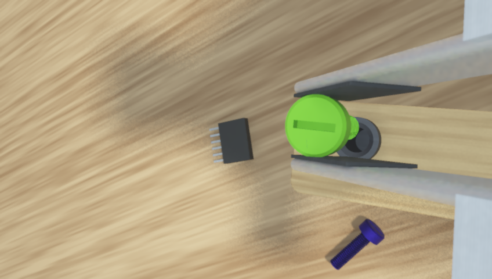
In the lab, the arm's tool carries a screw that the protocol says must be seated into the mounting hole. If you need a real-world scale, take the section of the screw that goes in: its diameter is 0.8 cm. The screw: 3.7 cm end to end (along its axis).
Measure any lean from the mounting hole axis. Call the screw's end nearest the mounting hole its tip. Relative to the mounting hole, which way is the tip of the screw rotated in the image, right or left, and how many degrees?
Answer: Left, 2.0 degrees

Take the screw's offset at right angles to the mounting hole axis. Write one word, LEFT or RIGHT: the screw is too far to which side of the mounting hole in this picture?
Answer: RIGHT

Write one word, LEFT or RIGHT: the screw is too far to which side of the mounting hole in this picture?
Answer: RIGHT

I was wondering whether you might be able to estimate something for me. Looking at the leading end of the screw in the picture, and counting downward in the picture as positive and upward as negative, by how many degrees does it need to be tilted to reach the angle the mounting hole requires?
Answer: +2.0°

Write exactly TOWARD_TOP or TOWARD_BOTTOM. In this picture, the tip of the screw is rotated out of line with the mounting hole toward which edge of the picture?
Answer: TOWARD_TOP

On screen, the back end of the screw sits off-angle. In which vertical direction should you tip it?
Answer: Up

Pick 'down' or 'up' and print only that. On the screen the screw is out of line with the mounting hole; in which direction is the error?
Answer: up

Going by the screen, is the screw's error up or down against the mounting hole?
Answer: The error is up on the screen.

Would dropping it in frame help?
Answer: Yes
